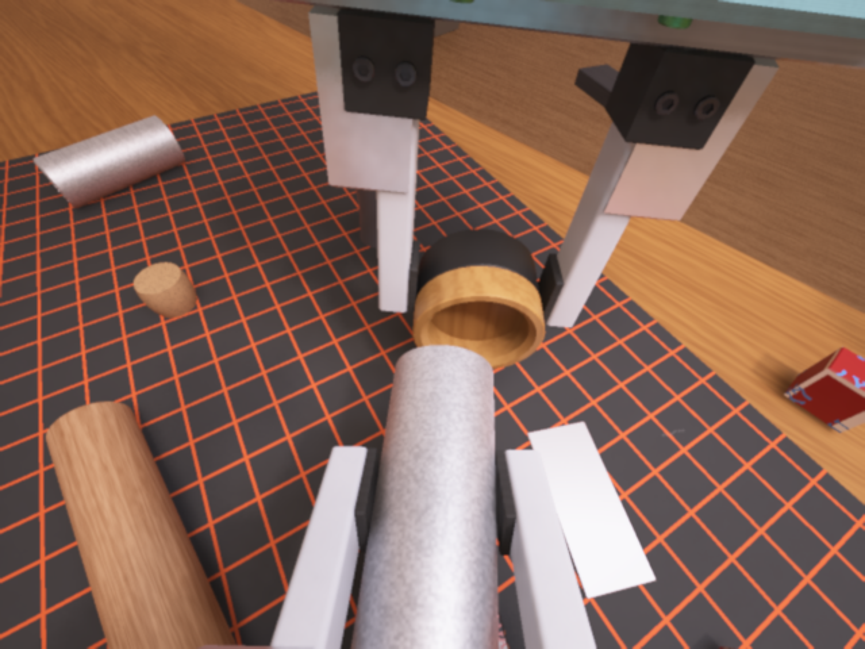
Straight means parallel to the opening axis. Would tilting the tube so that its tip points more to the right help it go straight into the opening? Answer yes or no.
no
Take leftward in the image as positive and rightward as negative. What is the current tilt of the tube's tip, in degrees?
-1.8°
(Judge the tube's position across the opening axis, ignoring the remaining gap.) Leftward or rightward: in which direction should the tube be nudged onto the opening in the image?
Rightward
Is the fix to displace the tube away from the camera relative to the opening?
No
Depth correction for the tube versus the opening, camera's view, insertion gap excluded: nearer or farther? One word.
nearer
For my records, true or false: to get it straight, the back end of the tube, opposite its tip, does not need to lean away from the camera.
False
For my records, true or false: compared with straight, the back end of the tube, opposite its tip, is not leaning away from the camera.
True
